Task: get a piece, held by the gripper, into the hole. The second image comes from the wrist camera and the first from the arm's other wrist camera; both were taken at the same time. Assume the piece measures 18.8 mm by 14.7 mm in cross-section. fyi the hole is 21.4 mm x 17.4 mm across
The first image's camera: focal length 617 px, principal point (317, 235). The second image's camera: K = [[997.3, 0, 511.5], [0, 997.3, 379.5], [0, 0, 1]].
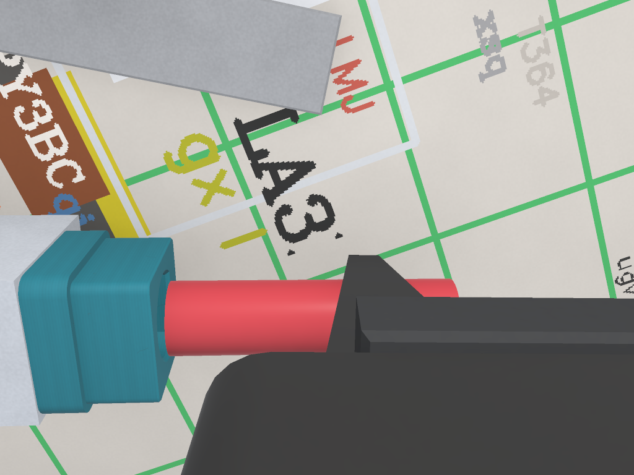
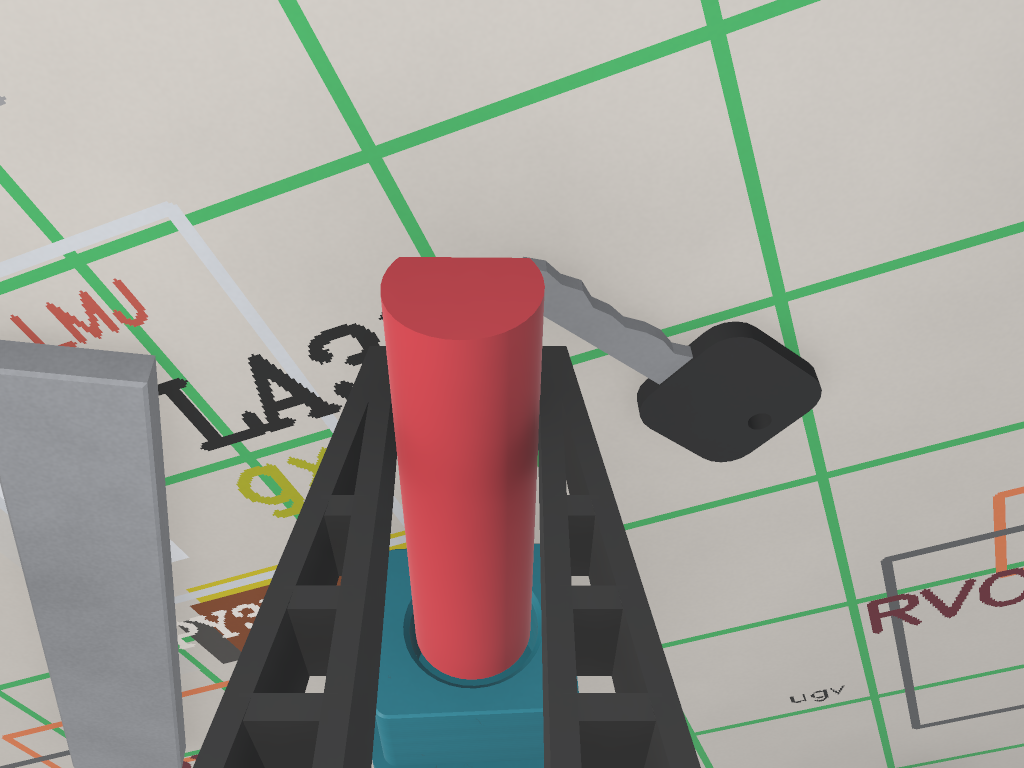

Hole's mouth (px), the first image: (166, 315)
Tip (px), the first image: (171, 318)
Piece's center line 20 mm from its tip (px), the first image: (251, 317)
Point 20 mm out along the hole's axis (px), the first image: (246, 314)
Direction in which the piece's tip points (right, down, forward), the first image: [-1.00, 0.00, -0.07]
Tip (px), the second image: (473, 627)
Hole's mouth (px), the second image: (473, 623)
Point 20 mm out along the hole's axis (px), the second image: (469, 552)
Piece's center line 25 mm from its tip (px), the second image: (470, 533)
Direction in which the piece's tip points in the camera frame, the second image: [-0.01, 0.72, 0.69]
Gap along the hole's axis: 0.14 cm
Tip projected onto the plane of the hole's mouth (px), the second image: (473, 631)
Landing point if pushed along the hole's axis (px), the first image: (165, 318)
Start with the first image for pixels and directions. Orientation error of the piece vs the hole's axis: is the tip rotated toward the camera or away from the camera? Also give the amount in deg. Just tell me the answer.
Toward, 1°
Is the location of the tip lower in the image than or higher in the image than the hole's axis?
Lower
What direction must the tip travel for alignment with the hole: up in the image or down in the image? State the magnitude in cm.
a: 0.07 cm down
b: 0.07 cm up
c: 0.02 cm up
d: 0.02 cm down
b
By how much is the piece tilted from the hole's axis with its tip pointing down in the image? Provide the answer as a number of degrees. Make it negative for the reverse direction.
0
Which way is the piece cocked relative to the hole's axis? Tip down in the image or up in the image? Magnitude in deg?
0°
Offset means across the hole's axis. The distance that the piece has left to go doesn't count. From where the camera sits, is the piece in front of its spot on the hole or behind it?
in front
